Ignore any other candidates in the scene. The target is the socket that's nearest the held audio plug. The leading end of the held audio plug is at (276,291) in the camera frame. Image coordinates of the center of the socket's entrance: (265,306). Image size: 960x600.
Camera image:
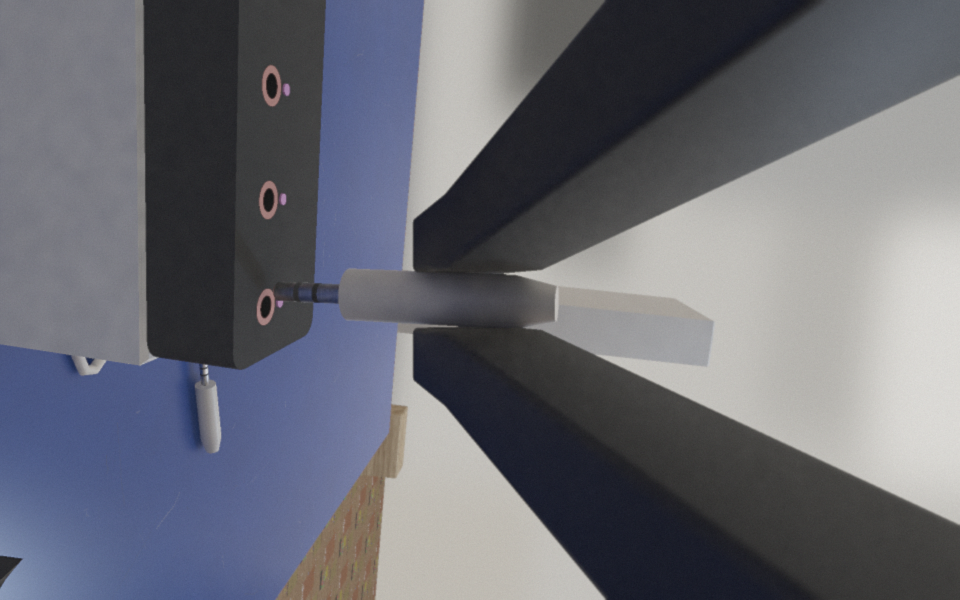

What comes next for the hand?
Tilt the held audio plug's tail end 4° toward the bottom of the picture and 4° away from the viewer, pivoting on its tip. Shift the held audio plug 3 mm toward the bottom of the picture. Then push it straight in.
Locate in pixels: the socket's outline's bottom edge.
(264,318)
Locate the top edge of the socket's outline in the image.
(267,295)
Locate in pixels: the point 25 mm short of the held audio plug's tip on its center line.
(409,297)
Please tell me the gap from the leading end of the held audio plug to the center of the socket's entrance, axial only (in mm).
2 mm
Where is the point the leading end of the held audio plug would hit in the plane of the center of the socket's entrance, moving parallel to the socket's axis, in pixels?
(267,290)
